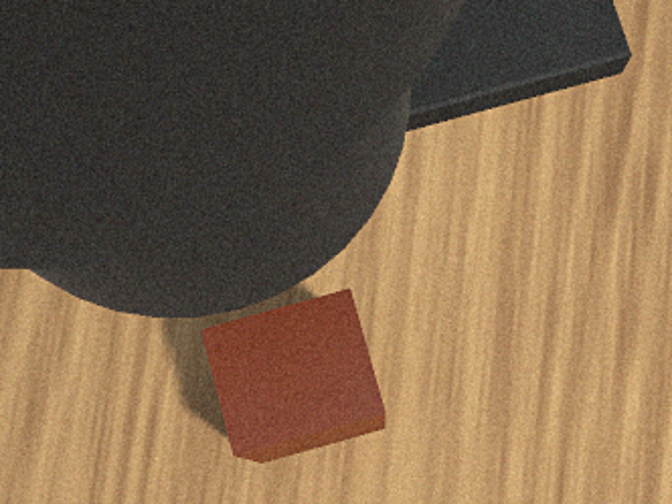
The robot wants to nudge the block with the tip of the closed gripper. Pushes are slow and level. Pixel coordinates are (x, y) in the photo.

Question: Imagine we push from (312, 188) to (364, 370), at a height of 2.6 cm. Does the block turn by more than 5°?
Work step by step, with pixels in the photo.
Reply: In the photo, it goes mostly down.
The center of mass is at (302, 384). Projected to the push's height, it's at (299, 379).
The push's line passes right of the center of mass.
Pushing down, right of the center of mass, turns it clockwise.
Answer: Yes
